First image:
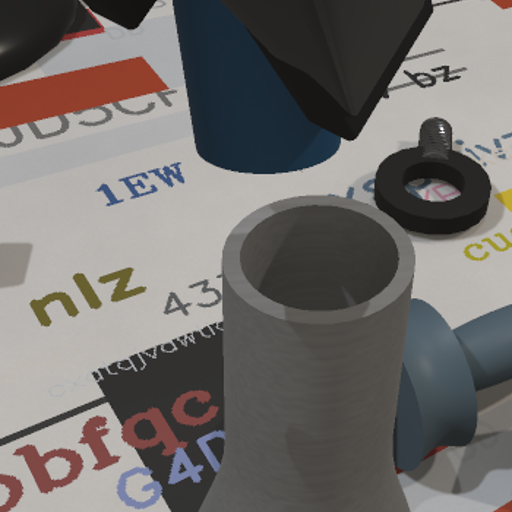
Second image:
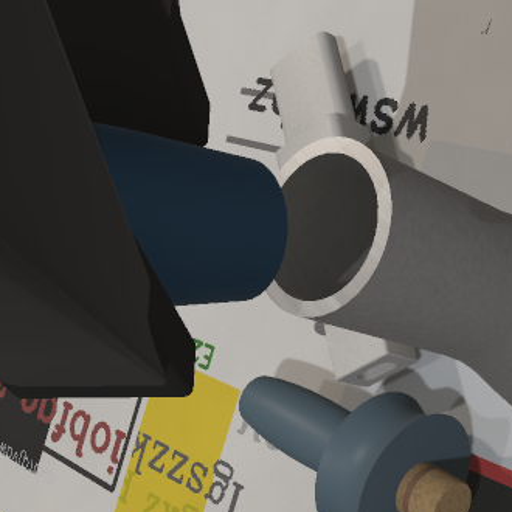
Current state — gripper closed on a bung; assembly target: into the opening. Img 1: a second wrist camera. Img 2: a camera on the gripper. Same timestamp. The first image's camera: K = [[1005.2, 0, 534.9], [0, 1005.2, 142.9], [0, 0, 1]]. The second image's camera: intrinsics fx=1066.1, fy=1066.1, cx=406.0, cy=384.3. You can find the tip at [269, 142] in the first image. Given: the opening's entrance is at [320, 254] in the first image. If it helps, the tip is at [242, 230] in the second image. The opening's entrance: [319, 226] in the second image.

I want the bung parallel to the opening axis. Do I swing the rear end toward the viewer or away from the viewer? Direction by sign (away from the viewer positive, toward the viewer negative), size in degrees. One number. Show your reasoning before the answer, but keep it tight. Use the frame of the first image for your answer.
Tip at [269, 142]
10 mm back along its center line: [265, 45]
If it were straight, that would be at [270, 54]
The difference has a component of 10.9 px away from the viewer
At about 5.63 px/mm, that's 10.9 / 5.63 = 1.9 mm
Its rear end leans asin(1.9 / 10) = 11° that way, so its tip points toward the viewer
Answer: -11

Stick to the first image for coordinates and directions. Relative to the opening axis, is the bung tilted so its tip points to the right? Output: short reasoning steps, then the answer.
Tip at [269, 142]
10 mm back along its center line: [265, 45]
If it were straight, that would be at [270, 54]
The difference has a component of 6.0 px to the left
At about 11.18 px/mm, that's 6.0 / 11.18 = 0.5 mm
Its rear end leans asin(0.5 / 10) = 3° that way, so its tip points to the right
Answer: Yes
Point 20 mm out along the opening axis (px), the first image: [329, 98]
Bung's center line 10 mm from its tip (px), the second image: [152, 222]
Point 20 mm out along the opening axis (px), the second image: [177, 174]
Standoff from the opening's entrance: 14.3 mm
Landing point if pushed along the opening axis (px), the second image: [339, 263]
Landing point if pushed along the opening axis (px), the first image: [267, 251]

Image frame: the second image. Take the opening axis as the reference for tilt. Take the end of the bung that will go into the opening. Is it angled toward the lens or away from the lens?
Toward the lens
